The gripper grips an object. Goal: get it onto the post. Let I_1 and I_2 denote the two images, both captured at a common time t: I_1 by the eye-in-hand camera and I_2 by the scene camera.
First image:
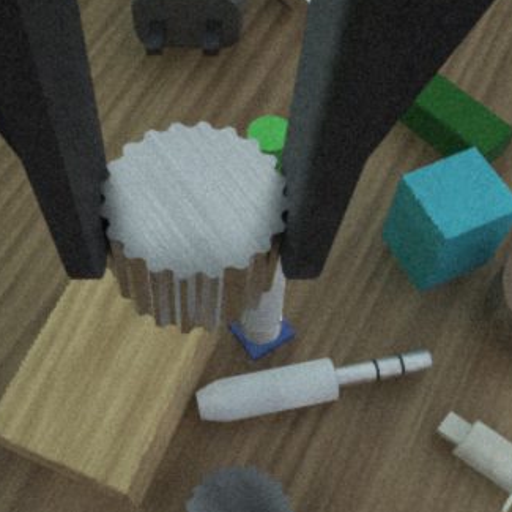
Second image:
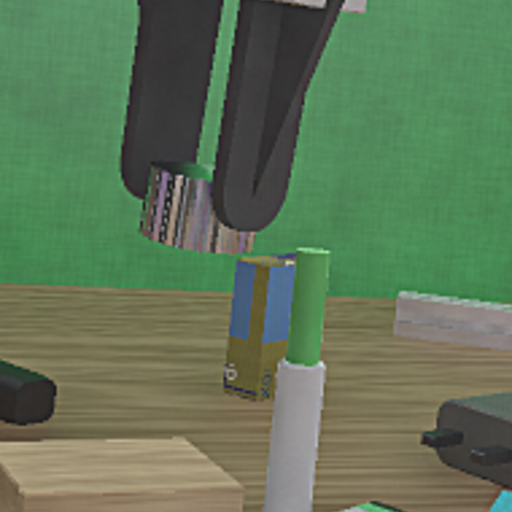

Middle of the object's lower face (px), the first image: (194, 259)
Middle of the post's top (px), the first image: (269, 132)
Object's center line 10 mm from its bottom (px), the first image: (194, 224)
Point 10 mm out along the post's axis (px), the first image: (271, 91)
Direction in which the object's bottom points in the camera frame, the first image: [0.00, 0.39, 0.92]
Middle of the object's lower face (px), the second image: (196, 239)
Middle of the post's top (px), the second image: (313, 250)
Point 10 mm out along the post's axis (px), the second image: (317, 212)
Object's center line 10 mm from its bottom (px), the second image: (202, 200)
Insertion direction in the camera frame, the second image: [-0.10, 0.99, 0.01]
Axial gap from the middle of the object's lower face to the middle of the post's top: 1 mm
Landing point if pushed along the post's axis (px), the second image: (195, 245)
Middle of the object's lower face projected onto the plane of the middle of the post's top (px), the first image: (194, 263)
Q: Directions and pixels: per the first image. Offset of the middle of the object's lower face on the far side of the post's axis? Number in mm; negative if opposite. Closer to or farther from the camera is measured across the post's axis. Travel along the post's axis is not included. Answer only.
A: -29
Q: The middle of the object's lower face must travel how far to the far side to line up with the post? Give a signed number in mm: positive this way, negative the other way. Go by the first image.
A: +29
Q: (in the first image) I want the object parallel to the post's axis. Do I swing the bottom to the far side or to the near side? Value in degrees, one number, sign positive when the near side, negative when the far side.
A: 0
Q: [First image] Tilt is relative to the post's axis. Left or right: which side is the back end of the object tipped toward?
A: Right
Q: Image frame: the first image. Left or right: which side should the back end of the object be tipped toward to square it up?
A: Left
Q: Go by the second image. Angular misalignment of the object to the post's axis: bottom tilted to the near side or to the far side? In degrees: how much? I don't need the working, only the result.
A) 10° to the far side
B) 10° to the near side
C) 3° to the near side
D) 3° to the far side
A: D
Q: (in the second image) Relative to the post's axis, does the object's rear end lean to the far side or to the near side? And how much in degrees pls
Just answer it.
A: 3° to the near side
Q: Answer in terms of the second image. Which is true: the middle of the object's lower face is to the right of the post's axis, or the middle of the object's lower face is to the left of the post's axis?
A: Left
